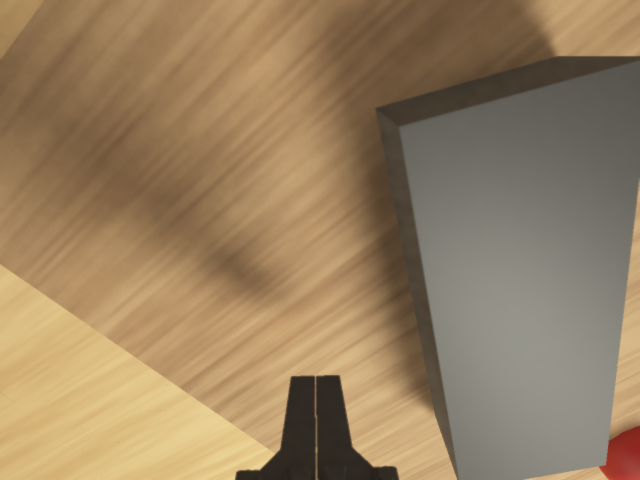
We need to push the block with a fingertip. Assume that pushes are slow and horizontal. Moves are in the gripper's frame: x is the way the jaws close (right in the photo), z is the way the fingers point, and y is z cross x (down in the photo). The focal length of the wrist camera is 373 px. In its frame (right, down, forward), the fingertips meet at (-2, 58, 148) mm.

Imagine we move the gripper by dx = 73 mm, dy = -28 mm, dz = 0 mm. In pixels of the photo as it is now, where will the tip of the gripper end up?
(512, 326)

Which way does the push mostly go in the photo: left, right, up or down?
right

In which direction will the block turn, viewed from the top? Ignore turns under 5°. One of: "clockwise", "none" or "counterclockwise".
none

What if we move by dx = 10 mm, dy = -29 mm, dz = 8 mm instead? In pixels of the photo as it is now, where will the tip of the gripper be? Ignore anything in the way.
(341, 313)
